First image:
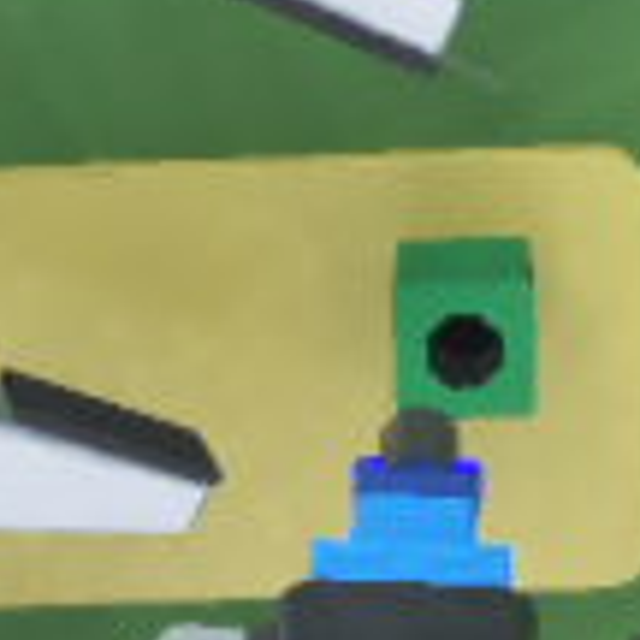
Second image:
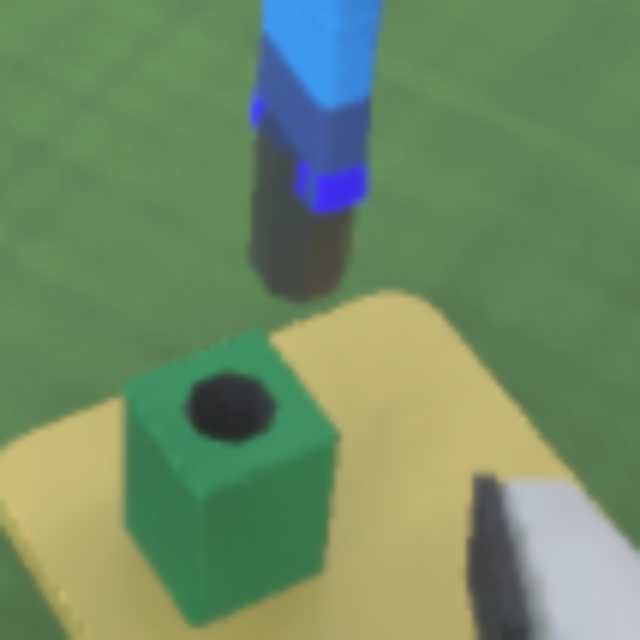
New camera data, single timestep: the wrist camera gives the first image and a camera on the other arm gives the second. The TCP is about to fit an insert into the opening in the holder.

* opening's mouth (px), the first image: (464,352)
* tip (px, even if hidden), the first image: (420,440)
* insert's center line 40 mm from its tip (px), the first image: (408,616)
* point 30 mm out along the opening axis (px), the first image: (462,455)
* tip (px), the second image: (298,273)
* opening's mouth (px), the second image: (230,407)
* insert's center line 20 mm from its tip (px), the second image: (316,56)
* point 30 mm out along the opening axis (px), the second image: (245,116)
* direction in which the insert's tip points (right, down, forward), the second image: [-0.01, 0.65, 0.76]
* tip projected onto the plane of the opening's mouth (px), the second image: (285,427)
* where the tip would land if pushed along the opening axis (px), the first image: (424,383)
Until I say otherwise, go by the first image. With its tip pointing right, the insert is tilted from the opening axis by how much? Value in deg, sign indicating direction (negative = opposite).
0.0
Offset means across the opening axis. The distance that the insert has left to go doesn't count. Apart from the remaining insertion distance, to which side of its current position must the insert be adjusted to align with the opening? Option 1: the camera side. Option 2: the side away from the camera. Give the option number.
1
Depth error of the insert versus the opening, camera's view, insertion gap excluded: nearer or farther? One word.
farther
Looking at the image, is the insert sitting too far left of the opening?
Yes
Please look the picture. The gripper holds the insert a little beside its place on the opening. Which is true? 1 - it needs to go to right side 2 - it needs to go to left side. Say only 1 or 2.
1
